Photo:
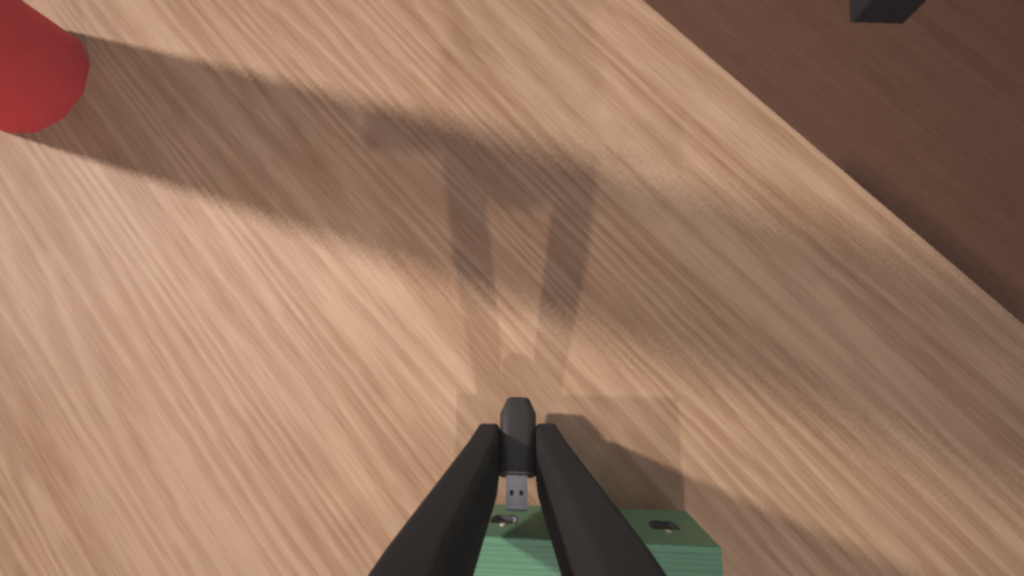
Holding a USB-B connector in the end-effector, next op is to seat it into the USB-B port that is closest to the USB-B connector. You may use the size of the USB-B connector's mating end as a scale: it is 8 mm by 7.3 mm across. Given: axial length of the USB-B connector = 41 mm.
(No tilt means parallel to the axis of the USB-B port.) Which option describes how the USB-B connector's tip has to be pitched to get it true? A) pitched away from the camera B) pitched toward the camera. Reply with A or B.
A
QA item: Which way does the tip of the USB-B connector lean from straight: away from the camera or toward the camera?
The tip leans 20° toward the camera.
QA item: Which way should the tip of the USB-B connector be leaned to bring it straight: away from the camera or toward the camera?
The tip should be leaned 20° away from the camera.
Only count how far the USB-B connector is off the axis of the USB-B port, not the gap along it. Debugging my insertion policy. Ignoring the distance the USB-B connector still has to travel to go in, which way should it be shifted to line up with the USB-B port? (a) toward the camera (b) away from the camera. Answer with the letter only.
b
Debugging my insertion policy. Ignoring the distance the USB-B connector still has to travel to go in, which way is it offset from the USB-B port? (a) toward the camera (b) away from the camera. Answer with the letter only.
a
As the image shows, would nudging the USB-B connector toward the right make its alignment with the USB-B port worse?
Yes
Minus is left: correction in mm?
-4.3 mm
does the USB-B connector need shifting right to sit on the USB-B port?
no
